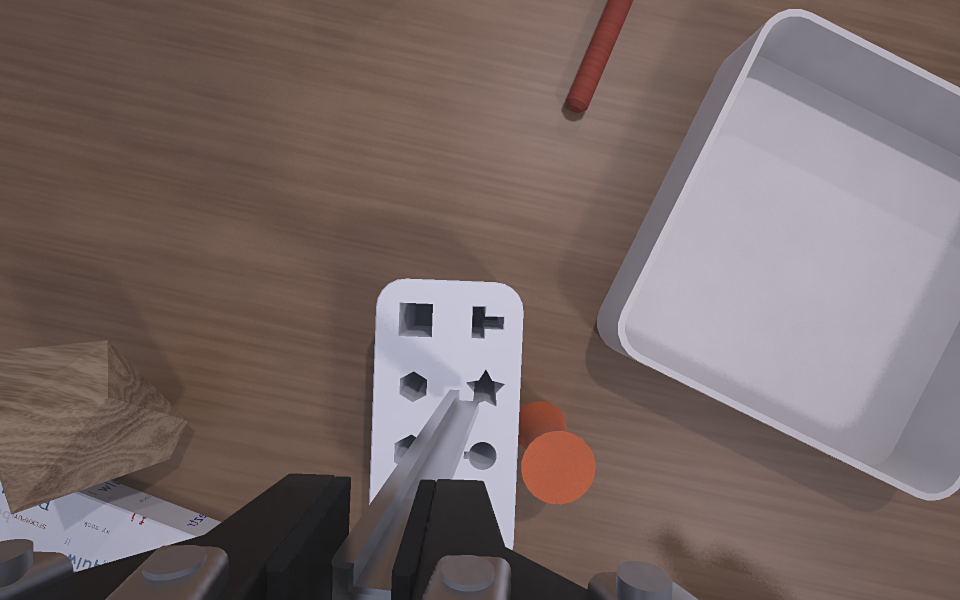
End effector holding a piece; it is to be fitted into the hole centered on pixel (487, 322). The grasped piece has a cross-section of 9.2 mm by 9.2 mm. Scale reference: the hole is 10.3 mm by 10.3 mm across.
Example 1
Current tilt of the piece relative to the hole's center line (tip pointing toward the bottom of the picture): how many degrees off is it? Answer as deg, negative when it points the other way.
-2
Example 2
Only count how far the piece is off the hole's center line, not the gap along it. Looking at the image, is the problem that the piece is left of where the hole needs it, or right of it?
It's left of it.
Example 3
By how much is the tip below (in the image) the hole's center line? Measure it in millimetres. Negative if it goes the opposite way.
25
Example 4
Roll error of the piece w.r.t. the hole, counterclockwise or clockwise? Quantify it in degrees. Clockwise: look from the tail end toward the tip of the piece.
0°
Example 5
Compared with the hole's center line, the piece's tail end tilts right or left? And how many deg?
7° left
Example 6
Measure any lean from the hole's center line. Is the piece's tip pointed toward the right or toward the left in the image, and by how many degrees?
Toward the right, 7°
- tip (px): (464, 404)
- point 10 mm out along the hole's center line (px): (488, 325)
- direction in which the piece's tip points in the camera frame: [0.12, -0.07, 0.99]
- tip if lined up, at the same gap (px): (488, 324)
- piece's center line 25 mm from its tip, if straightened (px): (461, 429)
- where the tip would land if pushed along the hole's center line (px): (464, 398)
